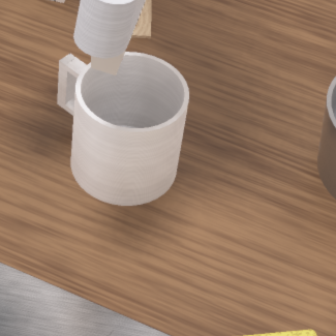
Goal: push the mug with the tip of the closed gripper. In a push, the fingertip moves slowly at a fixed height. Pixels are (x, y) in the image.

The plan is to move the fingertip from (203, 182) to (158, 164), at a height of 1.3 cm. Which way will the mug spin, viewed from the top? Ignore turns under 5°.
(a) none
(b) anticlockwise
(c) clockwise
a
